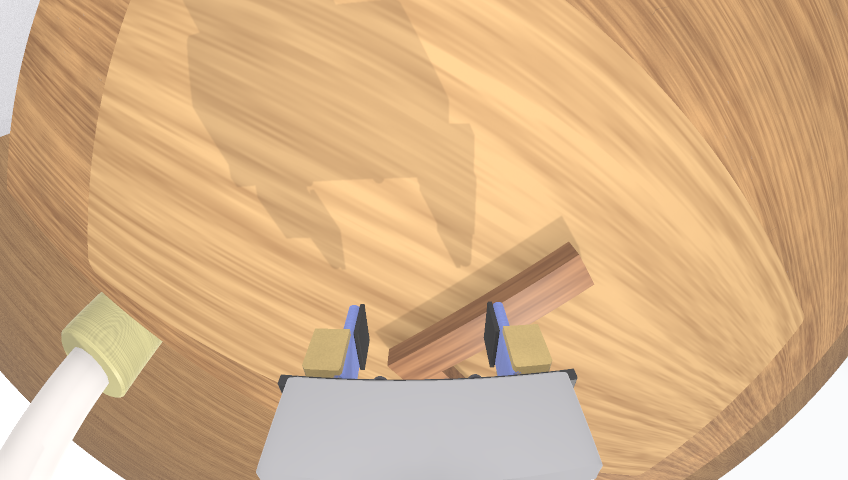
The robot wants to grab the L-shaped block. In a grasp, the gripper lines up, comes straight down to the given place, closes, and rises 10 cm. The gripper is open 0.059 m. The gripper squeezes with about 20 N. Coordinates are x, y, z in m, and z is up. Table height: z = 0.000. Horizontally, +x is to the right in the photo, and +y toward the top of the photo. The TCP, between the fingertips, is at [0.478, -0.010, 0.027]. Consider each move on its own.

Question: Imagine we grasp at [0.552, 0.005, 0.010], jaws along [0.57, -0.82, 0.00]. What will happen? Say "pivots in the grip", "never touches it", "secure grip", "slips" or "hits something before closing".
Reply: secure grip

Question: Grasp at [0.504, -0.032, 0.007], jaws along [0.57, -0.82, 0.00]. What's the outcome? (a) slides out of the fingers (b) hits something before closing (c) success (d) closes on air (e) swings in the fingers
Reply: c

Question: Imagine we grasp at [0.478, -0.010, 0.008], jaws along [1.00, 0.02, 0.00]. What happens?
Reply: A finger hits the L-shaped block on the way in.
